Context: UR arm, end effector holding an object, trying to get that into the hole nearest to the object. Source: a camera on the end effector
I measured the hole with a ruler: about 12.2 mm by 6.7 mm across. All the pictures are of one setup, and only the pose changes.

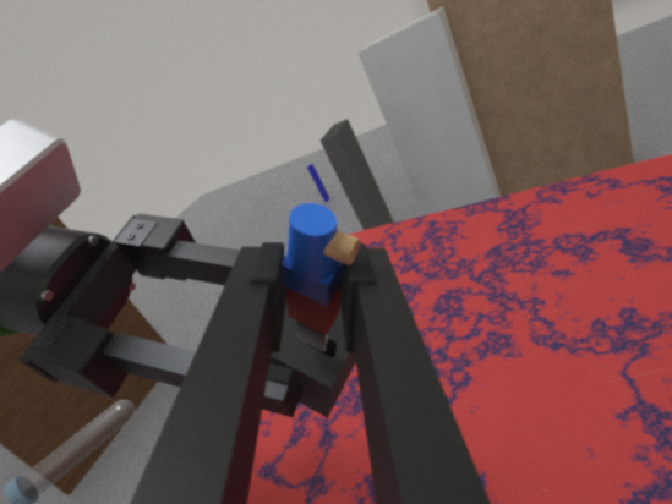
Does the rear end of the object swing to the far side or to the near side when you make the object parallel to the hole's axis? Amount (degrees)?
Near side, 1°
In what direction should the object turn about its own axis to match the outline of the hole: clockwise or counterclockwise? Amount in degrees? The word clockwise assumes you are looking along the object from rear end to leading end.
Clockwise, 1°
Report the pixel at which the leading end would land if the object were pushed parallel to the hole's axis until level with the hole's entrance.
[314, 348]

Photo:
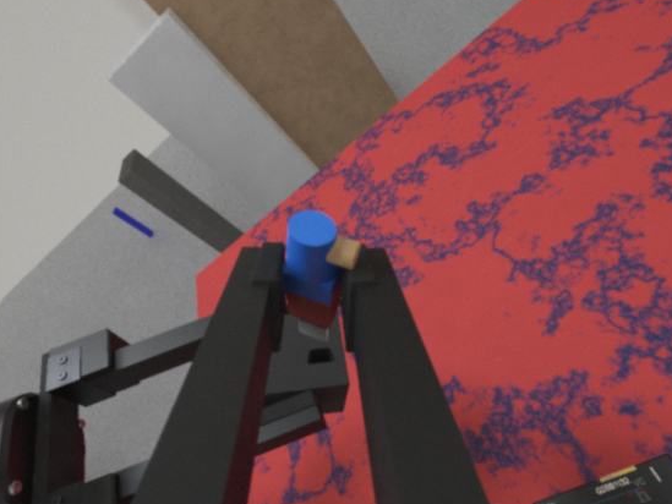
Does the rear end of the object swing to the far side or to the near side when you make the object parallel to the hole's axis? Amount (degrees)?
Far side, 4°
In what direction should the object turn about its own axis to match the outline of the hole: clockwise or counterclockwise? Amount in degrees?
Counterclockwise, 29°
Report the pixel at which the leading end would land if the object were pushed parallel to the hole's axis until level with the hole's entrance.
[315, 357]

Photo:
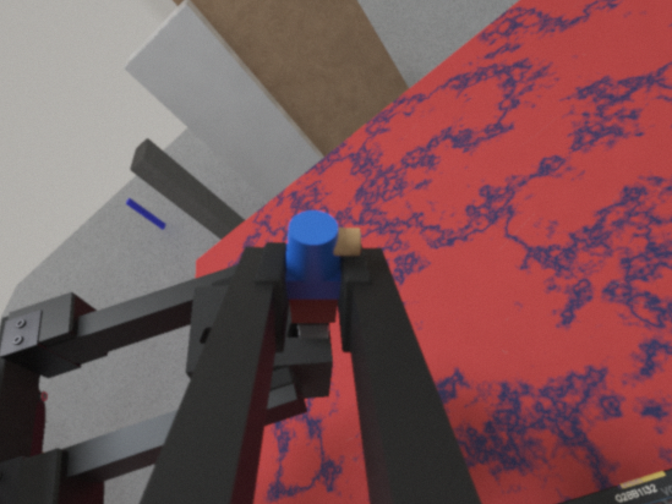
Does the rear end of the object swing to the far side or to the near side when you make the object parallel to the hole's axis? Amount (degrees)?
Far side, 3°
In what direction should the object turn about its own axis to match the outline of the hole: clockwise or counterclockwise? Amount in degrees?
Counterclockwise, 4°
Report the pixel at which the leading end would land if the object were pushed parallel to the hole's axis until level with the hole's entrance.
[313, 332]

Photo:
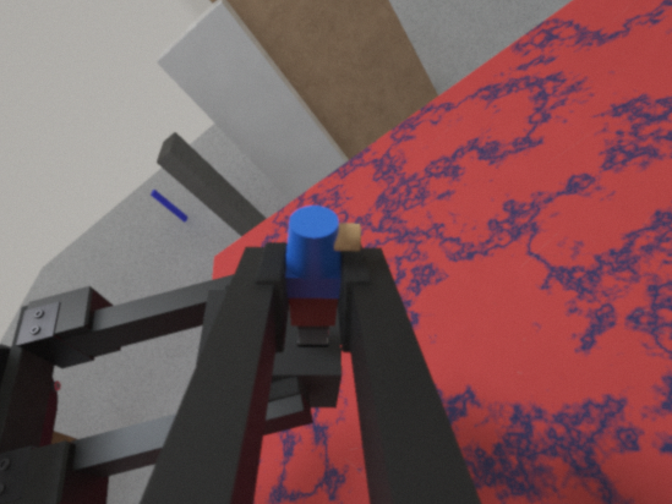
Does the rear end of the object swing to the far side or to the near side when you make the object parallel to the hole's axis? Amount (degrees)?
0°
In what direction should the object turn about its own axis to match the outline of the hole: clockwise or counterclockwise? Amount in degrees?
0°
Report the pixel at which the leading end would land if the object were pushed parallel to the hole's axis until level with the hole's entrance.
[313, 339]

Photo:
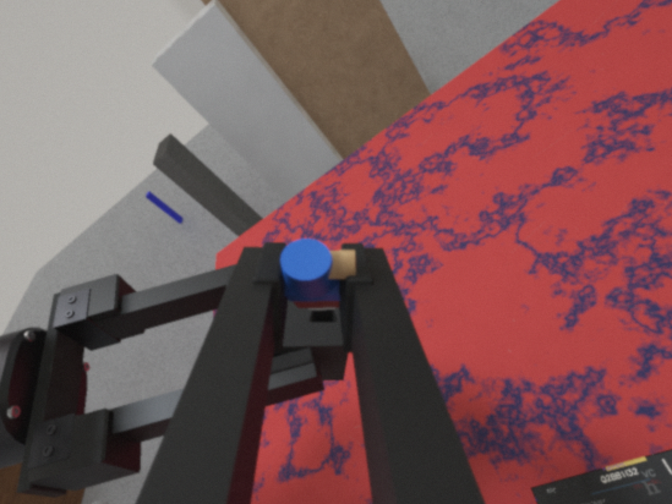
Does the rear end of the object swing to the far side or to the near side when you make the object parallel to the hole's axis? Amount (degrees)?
Far side, 20°
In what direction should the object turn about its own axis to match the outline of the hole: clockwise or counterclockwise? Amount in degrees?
Counterclockwise, 1°
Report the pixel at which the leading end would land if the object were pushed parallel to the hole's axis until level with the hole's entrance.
[321, 320]
